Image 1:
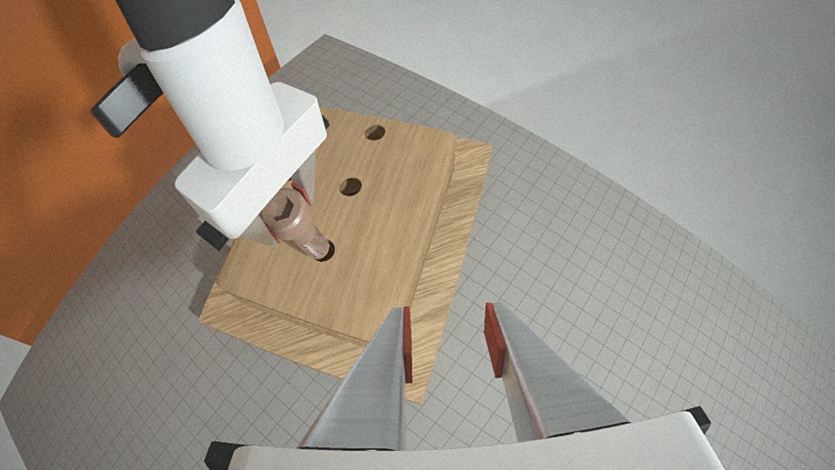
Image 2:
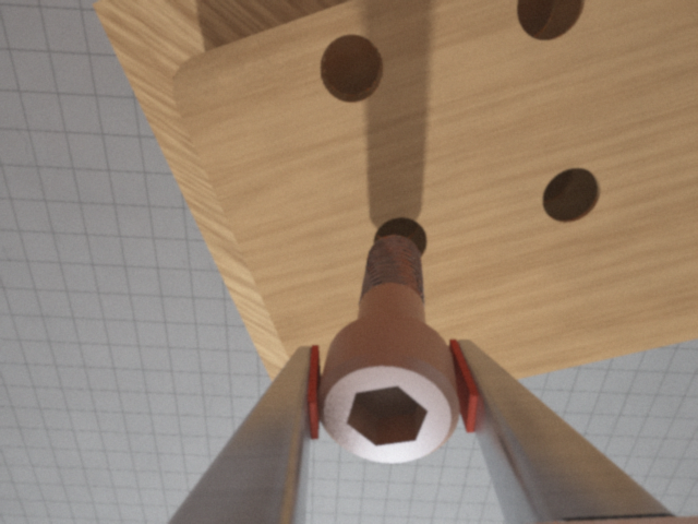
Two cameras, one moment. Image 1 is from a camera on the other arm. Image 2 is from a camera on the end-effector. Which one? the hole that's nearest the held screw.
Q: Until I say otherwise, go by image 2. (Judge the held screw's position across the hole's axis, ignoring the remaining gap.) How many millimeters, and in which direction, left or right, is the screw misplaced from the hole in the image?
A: 3 mm, left
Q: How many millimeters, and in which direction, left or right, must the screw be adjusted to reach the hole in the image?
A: 3 mm, right
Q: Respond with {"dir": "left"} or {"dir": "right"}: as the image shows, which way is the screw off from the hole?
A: {"dir": "left"}
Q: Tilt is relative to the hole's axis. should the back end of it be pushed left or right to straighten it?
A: right
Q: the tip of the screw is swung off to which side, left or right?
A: right
